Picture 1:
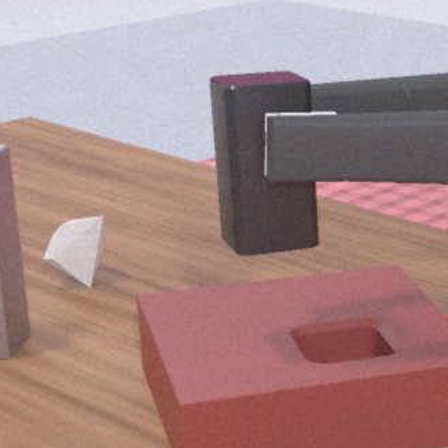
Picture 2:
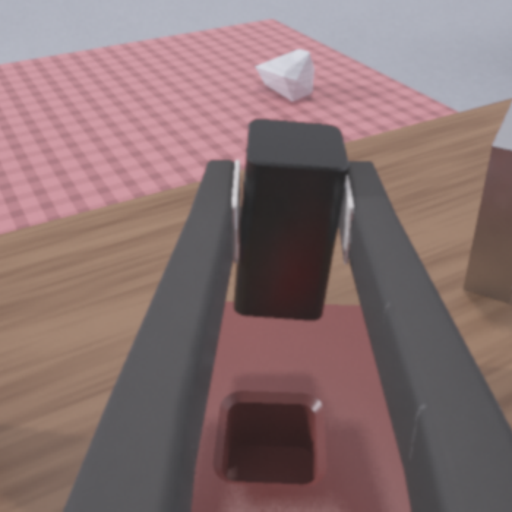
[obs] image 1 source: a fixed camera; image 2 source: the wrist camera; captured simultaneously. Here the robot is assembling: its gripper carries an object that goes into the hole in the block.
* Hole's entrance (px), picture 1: (345, 339)
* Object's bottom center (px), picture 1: (270, 242)
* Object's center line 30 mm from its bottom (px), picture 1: (261, 115)
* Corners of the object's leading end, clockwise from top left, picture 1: (221, 237), (298, 228), (320, 246), (239, 256)
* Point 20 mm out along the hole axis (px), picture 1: (344, 263)
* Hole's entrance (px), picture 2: (270, 435)
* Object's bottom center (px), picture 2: (277, 289)
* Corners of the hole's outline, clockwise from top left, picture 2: (228, 396), (315, 399), (318, 479), (219, 475)
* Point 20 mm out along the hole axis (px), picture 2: (271, 372)
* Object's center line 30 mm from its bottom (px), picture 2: (292, 177)
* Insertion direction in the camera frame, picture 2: [-0.01, 0.87, 0.49]
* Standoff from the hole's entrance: 27.3 mm
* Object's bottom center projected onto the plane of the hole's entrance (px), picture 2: (275, 374)
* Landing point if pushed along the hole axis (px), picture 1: (274, 348)
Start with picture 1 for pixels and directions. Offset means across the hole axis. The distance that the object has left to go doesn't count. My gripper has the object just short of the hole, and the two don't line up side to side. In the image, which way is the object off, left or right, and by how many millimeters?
Left, 17.4 mm
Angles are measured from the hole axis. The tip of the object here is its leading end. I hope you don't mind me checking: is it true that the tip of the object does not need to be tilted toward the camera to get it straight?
Yes
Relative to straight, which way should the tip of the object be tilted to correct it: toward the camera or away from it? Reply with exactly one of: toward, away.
away
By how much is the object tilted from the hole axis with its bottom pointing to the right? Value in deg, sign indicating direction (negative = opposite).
1
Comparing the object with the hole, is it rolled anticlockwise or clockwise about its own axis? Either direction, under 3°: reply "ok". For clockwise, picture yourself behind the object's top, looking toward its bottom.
ok
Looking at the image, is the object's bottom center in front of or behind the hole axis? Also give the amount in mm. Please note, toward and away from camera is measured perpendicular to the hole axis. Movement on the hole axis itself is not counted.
In front, 3.5 mm
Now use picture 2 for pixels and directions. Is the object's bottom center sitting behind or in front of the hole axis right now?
Behind
